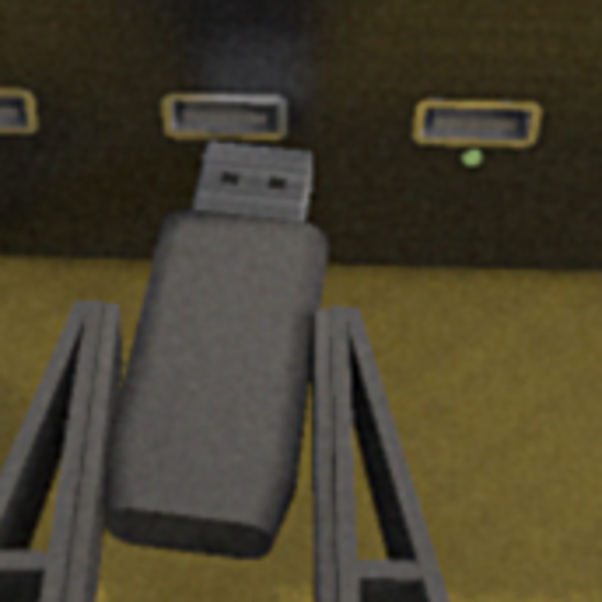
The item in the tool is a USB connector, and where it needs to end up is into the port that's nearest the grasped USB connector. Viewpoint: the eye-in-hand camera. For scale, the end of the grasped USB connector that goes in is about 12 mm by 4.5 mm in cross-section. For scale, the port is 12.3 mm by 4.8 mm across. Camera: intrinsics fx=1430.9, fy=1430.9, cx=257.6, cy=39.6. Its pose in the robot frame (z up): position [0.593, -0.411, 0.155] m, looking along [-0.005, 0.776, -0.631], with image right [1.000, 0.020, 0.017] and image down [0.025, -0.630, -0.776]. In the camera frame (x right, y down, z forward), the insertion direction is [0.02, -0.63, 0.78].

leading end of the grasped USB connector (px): (260, 159)
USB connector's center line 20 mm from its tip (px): (234, 292)
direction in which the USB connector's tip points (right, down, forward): [0.13, -0.63, 0.76]
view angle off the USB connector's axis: 45 deg
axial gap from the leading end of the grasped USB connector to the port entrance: 3.6 mm
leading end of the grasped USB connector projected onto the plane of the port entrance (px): (260, 138)
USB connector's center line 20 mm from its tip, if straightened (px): (256, 292)

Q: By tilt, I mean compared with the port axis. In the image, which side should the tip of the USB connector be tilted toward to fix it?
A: Left

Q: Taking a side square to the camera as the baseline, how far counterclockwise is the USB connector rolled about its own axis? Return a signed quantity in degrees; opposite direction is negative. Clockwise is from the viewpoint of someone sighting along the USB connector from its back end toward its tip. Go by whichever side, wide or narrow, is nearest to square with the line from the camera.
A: 7

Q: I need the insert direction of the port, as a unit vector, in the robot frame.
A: [0.00, 1.00, 0.00]

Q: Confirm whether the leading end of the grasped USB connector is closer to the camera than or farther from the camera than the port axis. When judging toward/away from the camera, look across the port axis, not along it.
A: farther

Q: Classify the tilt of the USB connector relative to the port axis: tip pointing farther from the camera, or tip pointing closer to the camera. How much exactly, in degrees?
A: 1 deg closer

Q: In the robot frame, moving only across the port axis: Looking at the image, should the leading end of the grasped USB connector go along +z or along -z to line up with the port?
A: +z

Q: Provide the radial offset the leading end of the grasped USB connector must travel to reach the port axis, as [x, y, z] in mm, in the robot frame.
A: [-4.2, 0.0, 3.3]

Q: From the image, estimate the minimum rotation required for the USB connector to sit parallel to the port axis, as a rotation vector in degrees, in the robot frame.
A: [-1, 0, 7]
